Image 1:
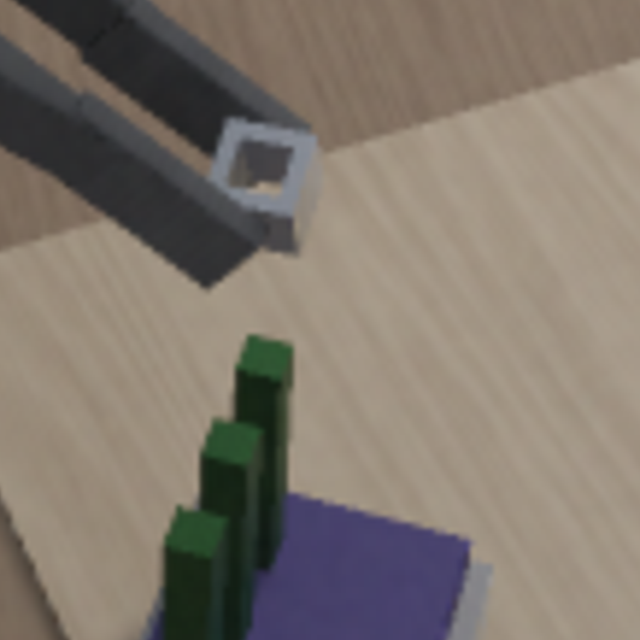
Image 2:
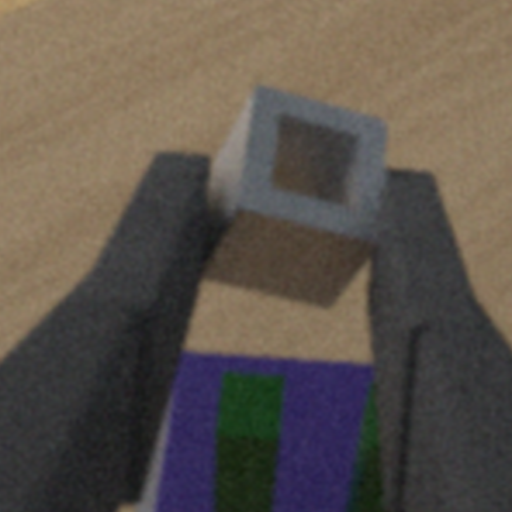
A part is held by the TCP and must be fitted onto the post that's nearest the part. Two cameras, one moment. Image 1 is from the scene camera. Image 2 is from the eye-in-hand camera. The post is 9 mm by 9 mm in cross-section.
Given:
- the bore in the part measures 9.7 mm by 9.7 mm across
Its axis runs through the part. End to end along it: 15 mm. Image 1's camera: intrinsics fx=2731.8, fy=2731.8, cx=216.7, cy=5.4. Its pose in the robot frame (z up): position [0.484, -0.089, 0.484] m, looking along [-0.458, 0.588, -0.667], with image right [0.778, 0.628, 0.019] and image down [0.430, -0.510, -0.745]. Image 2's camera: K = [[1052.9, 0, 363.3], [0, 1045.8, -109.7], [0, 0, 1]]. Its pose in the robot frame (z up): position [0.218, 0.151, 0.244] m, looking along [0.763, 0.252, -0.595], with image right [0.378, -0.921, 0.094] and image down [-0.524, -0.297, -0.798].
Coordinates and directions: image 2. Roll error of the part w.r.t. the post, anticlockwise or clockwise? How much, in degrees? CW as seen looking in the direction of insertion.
0 degrees

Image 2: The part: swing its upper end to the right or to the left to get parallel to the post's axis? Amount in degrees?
left, 17 degrees

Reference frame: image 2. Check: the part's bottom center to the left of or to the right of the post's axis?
right

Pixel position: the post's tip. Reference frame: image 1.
[264, 356]

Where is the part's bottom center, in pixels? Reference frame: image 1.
[269, 209]

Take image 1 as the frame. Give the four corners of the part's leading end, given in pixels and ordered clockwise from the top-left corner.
[238, 161], [325, 178], [300, 258], [212, 239]

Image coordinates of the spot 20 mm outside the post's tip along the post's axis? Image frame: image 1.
[267, 283]

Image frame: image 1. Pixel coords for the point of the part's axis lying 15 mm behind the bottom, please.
[259, 167]

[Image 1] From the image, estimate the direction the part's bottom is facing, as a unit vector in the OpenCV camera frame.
[0.12, 0.54, 0.83]

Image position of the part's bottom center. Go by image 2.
[271, 231]

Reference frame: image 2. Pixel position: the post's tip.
[250, 404]

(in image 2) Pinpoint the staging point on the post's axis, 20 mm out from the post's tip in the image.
[255, 325]

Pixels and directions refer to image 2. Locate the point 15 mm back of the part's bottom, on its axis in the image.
[316, 161]

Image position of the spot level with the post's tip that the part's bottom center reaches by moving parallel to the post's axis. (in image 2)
[259, 405]

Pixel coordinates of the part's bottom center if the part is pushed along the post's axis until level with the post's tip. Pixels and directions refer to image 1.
[262, 360]
